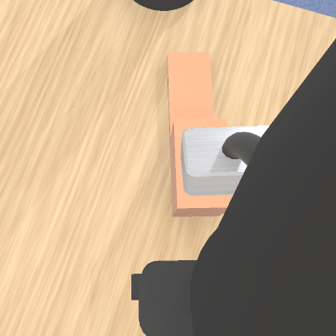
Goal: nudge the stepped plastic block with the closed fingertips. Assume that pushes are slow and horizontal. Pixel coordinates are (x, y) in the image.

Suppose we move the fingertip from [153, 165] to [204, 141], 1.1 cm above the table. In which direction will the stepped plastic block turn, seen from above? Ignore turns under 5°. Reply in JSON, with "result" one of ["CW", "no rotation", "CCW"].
{"result": "CW"}
